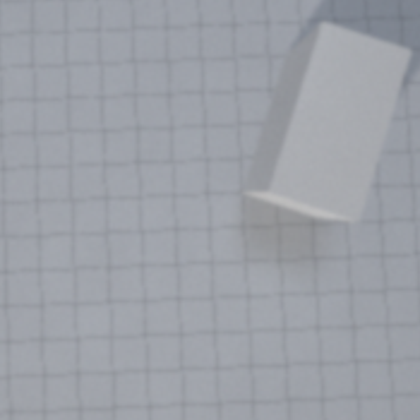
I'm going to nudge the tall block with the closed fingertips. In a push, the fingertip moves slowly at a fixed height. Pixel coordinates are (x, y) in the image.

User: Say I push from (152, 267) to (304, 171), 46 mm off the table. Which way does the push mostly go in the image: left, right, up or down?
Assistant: right

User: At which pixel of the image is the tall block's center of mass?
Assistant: (318, 128)

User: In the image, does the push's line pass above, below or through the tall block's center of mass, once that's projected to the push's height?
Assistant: Below it

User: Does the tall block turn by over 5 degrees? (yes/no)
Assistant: yes
